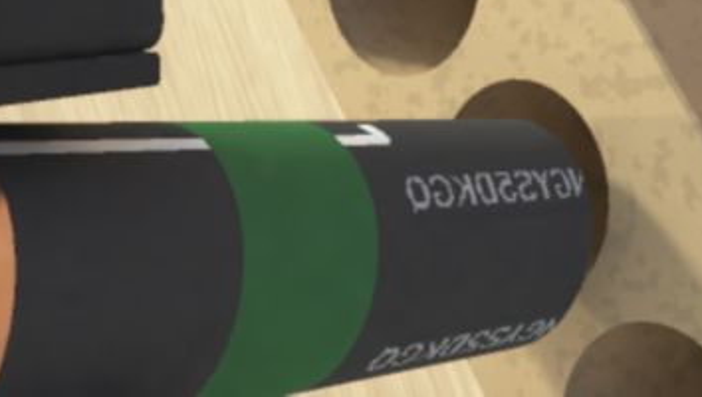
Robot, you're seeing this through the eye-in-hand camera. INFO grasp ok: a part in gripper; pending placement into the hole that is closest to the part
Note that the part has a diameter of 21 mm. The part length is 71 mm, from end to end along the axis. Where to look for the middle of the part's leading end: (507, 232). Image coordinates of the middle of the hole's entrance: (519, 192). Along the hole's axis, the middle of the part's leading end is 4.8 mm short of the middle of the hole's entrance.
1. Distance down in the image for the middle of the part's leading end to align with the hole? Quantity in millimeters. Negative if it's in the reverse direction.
-3.3
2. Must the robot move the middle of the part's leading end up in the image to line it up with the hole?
yes
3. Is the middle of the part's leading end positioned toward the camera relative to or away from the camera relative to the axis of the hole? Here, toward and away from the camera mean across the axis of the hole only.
toward
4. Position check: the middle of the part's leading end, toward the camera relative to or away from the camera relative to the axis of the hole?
toward
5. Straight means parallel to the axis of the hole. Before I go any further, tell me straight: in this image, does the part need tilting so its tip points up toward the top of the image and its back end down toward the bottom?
Yes
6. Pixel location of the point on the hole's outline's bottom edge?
(543, 306)
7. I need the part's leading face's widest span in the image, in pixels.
230
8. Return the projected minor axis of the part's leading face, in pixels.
169
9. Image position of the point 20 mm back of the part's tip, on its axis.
(331, 250)
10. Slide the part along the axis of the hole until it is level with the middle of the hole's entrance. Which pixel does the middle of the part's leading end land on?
(542, 221)
